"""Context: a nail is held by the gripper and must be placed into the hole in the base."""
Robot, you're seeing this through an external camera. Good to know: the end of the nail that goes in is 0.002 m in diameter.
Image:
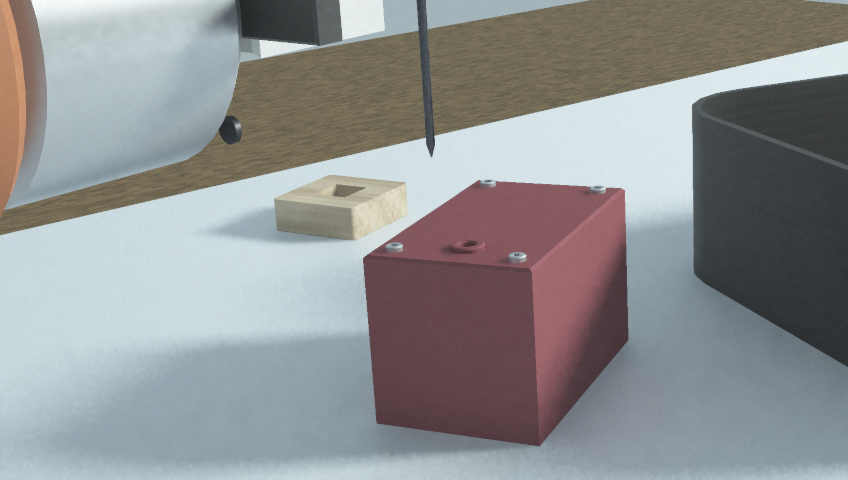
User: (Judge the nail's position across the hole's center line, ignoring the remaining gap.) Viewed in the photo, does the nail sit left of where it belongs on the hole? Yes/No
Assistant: Yes
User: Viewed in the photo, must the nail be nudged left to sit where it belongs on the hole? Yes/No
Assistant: No
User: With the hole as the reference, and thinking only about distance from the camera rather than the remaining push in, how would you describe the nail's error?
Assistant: Closer to the camera than the target
